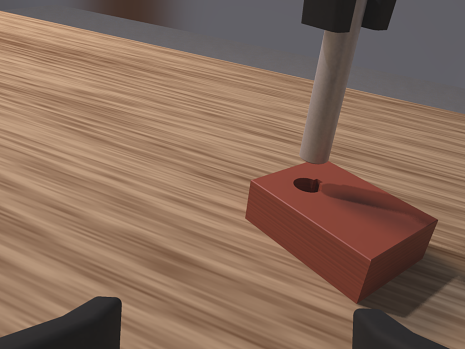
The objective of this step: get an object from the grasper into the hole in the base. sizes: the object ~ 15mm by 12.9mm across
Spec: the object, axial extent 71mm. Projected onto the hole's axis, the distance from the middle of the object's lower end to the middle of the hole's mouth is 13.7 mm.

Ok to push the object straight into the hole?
Yes. It's lined up and straight, so slide it straight in.
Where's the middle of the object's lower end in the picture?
(313, 158)
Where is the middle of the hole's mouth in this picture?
(307, 185)
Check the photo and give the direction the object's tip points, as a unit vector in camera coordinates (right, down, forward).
[-0.11, 0.87, 0.48]
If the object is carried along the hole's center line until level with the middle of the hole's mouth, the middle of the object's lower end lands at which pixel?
(307, 184)
